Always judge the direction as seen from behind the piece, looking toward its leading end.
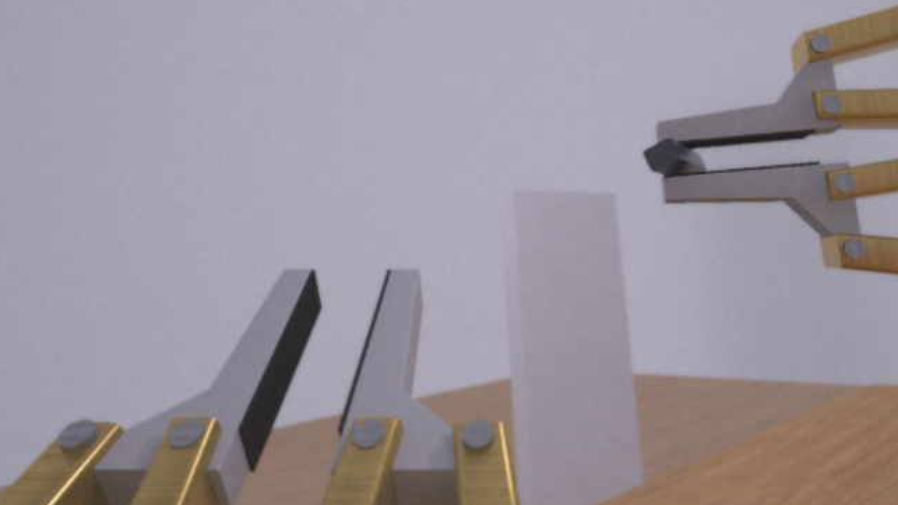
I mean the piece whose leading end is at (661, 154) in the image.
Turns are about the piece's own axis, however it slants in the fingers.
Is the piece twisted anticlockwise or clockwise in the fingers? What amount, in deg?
Clockwise, 20°
